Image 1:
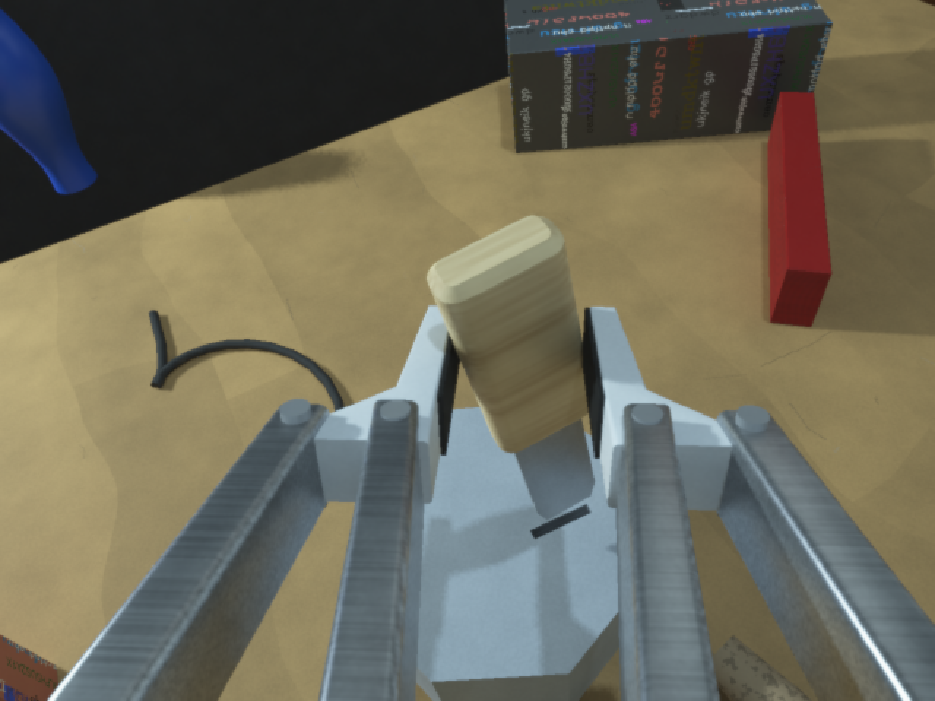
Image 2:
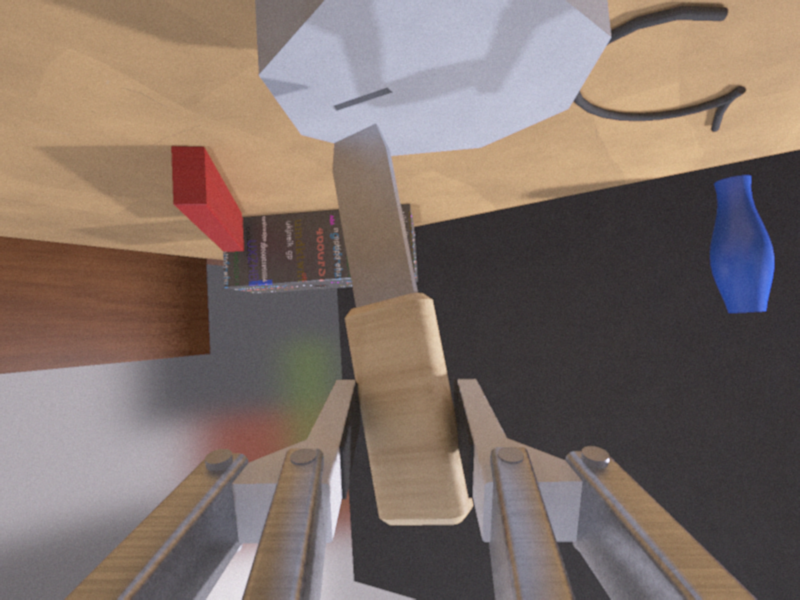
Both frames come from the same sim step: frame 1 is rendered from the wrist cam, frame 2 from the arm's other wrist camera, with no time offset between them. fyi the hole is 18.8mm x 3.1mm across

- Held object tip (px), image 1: (568, 506)
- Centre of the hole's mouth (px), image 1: (561, 521)
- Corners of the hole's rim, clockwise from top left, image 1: (529, 530), (586, 503), (592, 512), (534, 539)
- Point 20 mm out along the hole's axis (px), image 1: (560, 486)
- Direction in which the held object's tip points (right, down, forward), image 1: [0.21, 0.60, 0.77]
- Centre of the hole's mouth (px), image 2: (360, 99)
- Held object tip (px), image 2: (355, 134)
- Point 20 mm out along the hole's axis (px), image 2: (365, 169)
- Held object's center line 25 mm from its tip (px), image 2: (371, 219)
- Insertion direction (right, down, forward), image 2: [-0.07, -1.00, 0.06]
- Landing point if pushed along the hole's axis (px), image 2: (353, 99)
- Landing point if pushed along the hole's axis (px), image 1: (568, 523)

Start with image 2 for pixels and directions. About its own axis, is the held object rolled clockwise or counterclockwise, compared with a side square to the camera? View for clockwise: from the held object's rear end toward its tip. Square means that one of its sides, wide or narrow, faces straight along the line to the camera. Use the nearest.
Counterclockwise

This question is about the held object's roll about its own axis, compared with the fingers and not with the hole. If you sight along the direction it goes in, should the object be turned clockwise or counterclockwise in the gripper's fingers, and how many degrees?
Clockwise, 28 degrees

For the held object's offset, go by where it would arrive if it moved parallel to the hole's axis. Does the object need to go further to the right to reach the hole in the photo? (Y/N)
Y

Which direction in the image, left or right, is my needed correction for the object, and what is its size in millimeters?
Right, 2.1 mm

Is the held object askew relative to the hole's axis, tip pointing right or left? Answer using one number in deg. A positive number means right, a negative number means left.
-7

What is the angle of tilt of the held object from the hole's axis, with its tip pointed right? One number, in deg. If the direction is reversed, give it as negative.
-7

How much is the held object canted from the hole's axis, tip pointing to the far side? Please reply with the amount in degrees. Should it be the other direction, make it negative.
4

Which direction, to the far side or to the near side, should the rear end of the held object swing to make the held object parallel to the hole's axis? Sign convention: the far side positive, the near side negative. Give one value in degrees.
4
